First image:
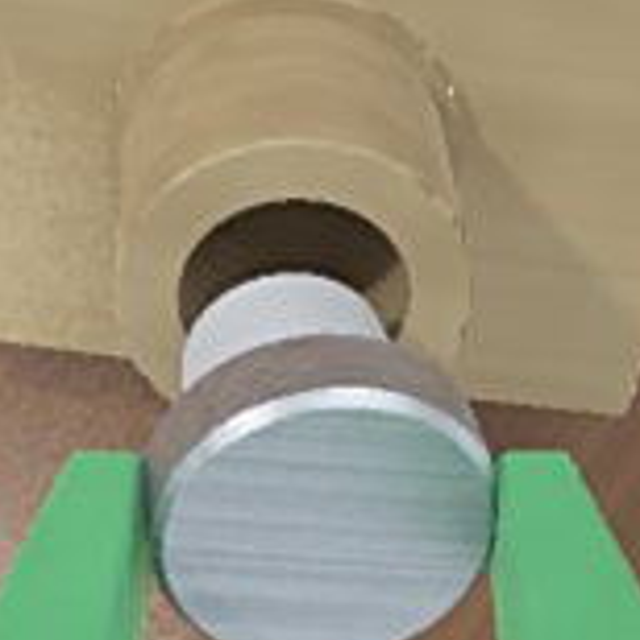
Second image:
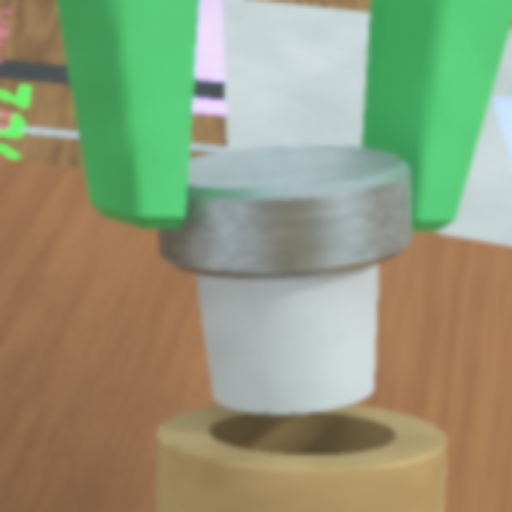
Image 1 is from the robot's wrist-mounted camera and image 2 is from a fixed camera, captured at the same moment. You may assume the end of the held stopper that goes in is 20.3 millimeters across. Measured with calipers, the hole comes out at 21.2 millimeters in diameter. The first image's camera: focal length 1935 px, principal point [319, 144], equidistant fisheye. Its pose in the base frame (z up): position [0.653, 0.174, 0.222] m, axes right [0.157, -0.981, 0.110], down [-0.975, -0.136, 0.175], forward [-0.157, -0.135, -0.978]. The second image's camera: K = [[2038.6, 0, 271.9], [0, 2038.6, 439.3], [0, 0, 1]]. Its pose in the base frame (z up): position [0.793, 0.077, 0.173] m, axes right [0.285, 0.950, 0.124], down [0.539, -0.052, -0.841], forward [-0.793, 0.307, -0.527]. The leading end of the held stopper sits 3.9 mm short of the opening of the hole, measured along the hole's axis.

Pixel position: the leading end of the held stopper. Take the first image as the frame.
[284, 360]
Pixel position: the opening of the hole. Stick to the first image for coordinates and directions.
[294, 298]
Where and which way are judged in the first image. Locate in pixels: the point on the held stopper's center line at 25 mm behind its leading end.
[328, 535]
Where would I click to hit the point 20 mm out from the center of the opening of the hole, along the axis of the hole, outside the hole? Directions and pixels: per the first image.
[304, 432]
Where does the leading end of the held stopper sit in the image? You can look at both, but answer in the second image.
[293, 390]
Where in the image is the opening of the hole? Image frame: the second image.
[302, 432]
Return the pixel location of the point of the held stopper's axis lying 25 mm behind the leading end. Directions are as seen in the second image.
[281, 173]
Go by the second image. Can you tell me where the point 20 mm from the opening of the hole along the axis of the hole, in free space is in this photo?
[307, 256]
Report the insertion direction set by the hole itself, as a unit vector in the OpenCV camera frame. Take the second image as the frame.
[-0.02, 0.97, 0.24]
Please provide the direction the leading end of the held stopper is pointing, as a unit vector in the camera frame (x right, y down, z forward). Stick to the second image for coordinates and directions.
[0.05, 0.95, 0.30]
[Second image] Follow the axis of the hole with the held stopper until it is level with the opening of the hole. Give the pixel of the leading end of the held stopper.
[292, 423]
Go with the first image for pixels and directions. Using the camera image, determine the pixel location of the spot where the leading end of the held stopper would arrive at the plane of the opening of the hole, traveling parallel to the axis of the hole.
[283, 336]
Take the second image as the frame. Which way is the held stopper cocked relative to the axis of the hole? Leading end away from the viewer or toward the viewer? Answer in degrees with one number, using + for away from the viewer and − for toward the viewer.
3.9
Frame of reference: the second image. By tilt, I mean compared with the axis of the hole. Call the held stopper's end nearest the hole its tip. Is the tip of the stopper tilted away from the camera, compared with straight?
Yes
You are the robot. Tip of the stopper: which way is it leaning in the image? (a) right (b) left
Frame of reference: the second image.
a
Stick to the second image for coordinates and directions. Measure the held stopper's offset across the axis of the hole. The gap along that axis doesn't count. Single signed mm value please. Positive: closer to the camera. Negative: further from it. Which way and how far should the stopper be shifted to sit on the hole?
4
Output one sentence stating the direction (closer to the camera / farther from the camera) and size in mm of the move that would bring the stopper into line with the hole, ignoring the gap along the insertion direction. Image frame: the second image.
Move it 4 mm closer to the camera.
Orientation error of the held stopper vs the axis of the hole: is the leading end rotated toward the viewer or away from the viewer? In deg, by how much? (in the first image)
away, 0.9°
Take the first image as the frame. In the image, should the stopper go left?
No
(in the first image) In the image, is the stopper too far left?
Yes
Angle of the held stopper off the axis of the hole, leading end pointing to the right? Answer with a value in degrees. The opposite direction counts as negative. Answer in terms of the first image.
-5.8
